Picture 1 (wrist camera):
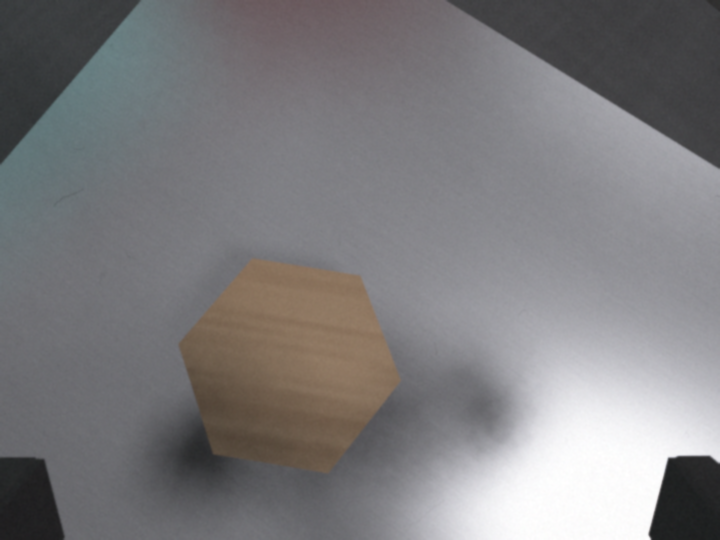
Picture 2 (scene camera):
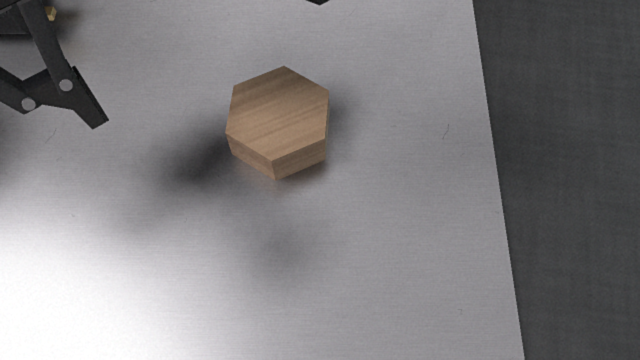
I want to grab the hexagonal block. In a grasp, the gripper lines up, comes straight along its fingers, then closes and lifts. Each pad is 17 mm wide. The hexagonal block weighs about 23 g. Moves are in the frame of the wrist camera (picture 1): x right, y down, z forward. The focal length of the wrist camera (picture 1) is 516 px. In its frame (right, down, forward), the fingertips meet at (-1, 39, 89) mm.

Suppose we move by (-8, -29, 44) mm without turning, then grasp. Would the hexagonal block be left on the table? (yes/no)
no
